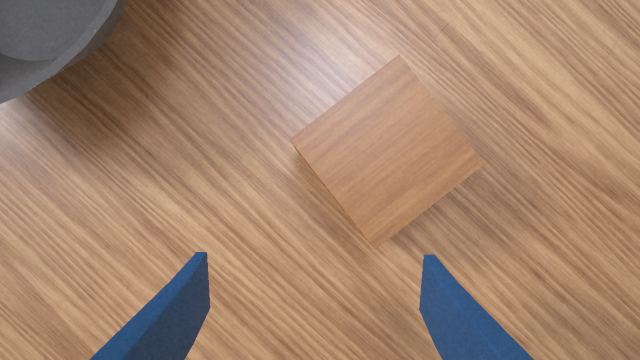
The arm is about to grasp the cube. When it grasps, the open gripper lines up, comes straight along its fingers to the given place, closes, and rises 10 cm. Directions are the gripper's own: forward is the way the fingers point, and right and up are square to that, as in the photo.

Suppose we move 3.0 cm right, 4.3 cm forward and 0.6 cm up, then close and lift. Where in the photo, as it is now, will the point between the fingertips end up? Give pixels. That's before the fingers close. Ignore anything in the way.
(381, 224)

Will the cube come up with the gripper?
No
